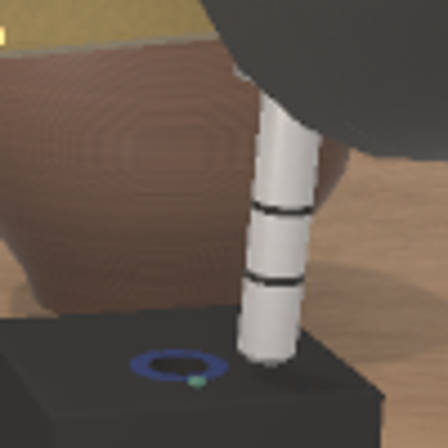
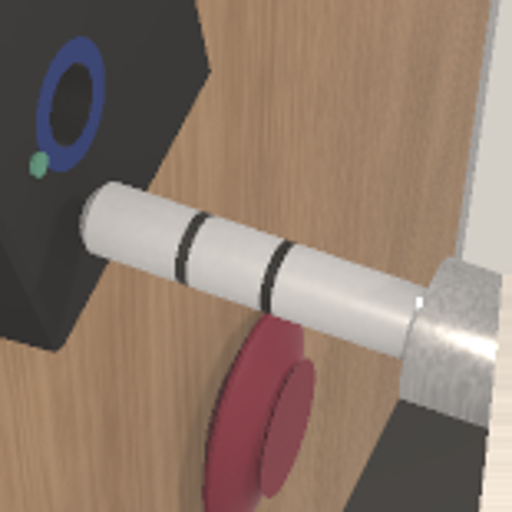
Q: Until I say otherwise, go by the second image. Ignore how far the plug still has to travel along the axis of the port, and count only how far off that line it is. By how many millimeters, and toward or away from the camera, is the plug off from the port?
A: 5.0 mm away from the camera.
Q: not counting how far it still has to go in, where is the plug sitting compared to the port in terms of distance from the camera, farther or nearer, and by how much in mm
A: farther, 5.0 mm
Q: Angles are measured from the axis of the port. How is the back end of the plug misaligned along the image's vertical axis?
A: Tilted down
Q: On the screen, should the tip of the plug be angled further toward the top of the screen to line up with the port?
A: No
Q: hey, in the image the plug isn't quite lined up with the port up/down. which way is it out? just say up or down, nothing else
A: down
